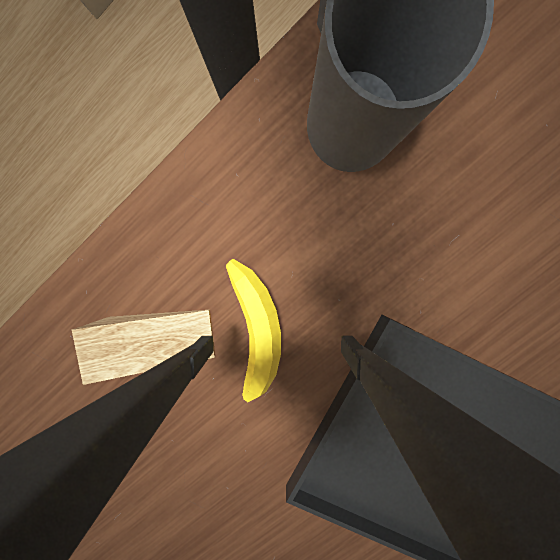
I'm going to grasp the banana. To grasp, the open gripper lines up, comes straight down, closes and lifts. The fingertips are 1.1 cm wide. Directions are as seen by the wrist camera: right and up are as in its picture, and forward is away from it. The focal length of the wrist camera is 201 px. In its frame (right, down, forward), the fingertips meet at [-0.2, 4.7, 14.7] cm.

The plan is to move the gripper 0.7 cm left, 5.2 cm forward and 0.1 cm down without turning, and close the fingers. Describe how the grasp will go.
It's held firmly, and lifts cleanly.

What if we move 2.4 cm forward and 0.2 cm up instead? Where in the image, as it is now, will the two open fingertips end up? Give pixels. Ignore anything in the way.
[222, 332] and [332, 332]

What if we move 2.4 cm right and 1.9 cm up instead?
[245, 318] and [373, 318]

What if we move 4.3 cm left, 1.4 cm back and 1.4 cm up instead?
[142, 329] and [282, 329]

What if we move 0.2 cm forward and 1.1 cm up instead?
[214, 329] and [340, 329]

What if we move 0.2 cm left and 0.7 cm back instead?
[206, 347] and [340, 347]

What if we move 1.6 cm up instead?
[213, 322] and [340, 322]

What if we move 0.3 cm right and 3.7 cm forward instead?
[230, 331] and [332, 331]
